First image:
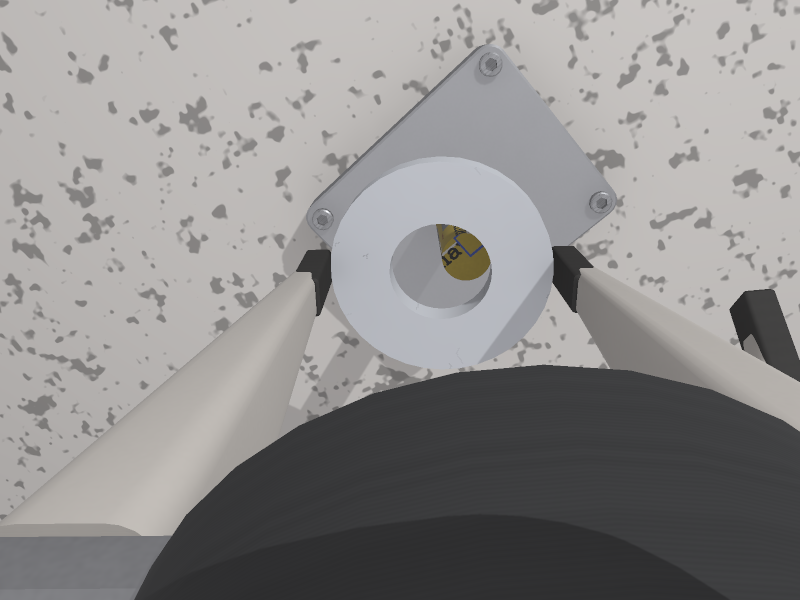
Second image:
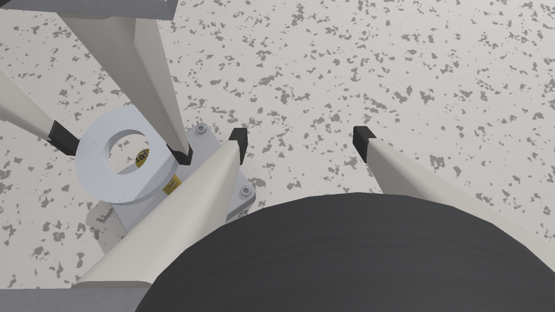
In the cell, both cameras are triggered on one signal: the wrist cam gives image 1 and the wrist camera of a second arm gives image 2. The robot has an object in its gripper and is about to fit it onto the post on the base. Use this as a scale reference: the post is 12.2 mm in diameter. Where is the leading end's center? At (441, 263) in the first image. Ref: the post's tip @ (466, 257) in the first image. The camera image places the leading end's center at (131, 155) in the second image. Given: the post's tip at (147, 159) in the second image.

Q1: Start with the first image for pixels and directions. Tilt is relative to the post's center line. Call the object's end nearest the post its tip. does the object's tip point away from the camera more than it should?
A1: no
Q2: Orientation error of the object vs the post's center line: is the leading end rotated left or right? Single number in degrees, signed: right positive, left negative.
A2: 5
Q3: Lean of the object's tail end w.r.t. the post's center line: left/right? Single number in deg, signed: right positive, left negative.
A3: -5
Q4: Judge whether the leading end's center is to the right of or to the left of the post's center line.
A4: left
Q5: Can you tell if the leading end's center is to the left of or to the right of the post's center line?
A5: left
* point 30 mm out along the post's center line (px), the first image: (480, 302)
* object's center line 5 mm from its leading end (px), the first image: (440, 271)
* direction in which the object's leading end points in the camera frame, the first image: [0.09, -0.41, 0.91]
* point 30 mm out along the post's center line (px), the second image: (123, 134)
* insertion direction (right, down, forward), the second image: [0.00, 0.37, 0.93]
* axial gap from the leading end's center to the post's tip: 4.4 mm
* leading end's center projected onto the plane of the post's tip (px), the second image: (134, 158)
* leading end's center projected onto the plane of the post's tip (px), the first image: (440, 258)
